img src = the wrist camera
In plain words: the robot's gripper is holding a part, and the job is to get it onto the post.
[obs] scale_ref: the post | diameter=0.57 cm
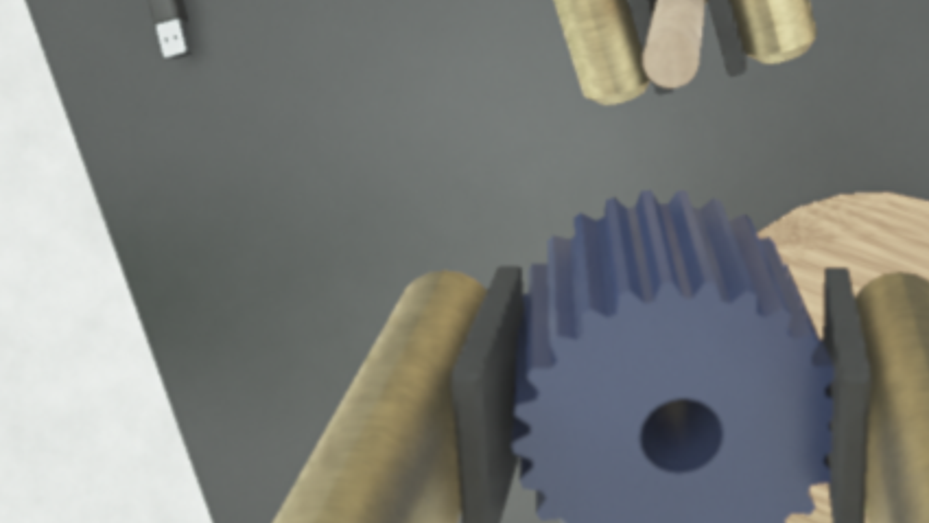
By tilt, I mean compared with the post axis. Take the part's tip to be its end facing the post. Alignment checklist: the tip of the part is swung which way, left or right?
left
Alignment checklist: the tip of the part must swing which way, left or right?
right
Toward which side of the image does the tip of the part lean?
Left
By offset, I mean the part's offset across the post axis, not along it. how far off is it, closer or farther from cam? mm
farther, 23.9 mm
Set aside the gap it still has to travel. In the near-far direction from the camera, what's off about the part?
It's too far from the camera.
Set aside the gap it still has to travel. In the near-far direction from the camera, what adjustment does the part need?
Move it nearer the camera.
